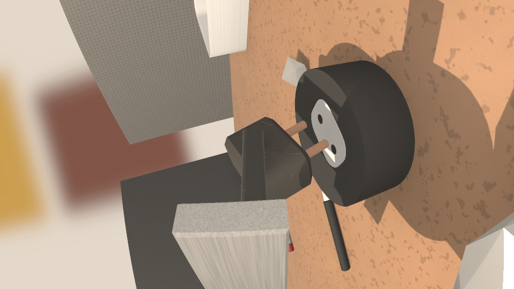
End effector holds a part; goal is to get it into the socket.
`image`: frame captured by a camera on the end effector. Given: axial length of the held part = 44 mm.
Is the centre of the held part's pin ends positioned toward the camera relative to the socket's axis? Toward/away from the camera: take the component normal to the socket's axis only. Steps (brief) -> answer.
Tip at (315, 132), socket at (326, 133)
Gap along the axis ≈ 8.3 mm
Pushed straight in, it lands at (329, 129)
Its miss has a component of 3.9 px toward the camera
Scale that way ≈ 0.8 px/mm
Offset = 3.9 / 0.8 = 4.9 mm
Answer: yes
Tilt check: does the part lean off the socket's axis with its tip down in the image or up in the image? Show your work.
Tip at (315, 132)
20 mm back along its center line: (283, 151)
If it were straight, that would be at (280, 142)
The difference has a component of 9.1 px down in the image
At about 2.0 px/mm, that's 9.1 / 2.0 = 4.6 mm
Its rear end leans asin(4.6 / 20) = 13° that way, so its tip points up in the image
Answer: up
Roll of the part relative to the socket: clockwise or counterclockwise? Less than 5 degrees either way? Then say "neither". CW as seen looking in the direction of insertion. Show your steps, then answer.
Across its tip, its midline runs from (303, 121) to (329, 144)
Matched to the socket, that would run from (303, 115) to (328, 150)
So it's rolled about 28° counterclockwise
Answer: counterclockwise
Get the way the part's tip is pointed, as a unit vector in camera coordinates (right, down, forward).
[0.86, -0.47, 0.19]
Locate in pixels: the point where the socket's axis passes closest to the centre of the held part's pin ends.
(313, 137)
